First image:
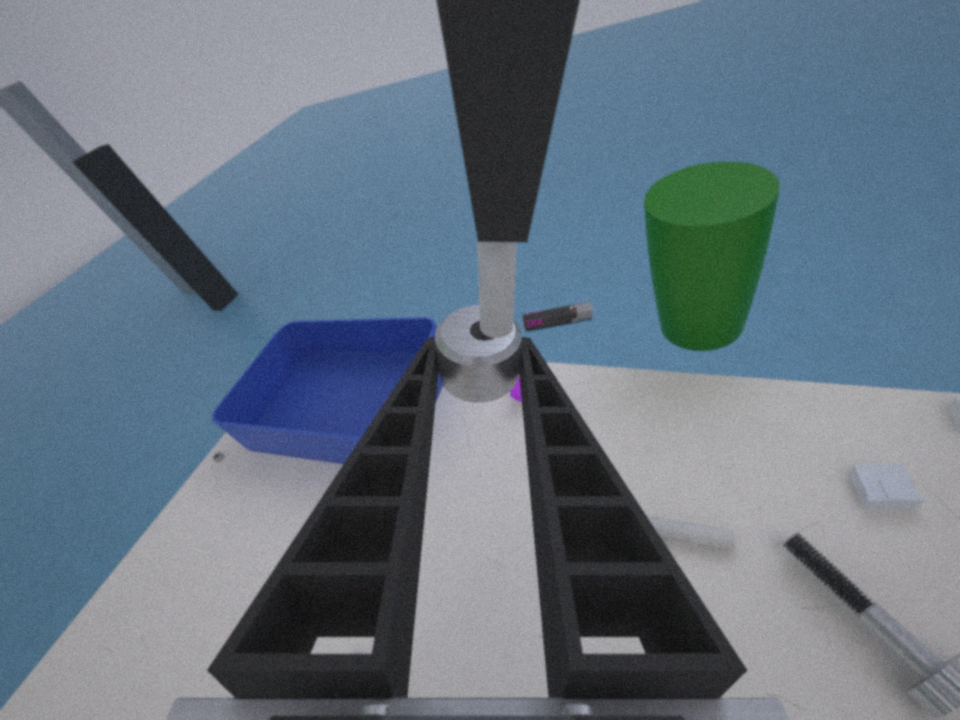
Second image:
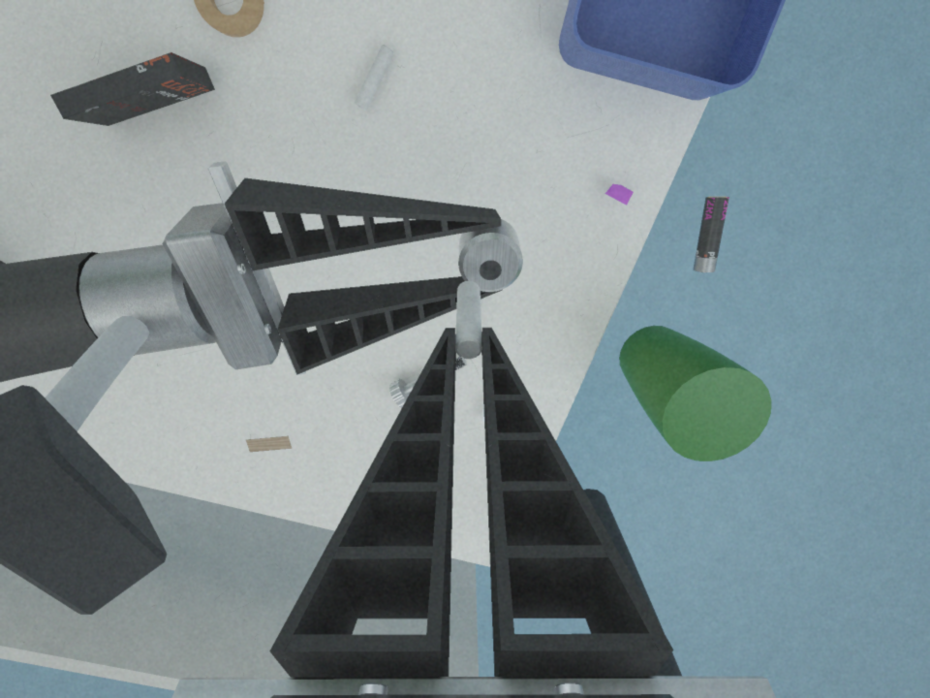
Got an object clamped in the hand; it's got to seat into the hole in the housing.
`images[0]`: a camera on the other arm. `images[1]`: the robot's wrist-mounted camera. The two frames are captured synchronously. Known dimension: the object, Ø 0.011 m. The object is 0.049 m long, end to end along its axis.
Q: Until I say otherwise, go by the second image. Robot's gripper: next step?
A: Move the object 11 mm to the right and 4 mm nearer to the camera. Then slide it straight in.
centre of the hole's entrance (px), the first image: (484, 330)
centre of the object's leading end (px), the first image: (496, 328)
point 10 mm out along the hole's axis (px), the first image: (484, 309)
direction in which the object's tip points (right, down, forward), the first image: [0.02, 0.68, 0.74]
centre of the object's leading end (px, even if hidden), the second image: (468, 289)
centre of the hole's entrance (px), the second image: (490, 270)
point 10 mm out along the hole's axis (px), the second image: (491, 280)
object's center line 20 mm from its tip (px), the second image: (468, 311)
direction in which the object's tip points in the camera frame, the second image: [0.01, -0.60, 0.80]
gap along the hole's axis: 11 mm
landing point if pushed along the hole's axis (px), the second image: (468, 278)
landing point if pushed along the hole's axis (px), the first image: (496, 351)

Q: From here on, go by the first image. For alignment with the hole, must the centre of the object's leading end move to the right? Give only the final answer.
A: no

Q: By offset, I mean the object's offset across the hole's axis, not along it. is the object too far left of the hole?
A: no
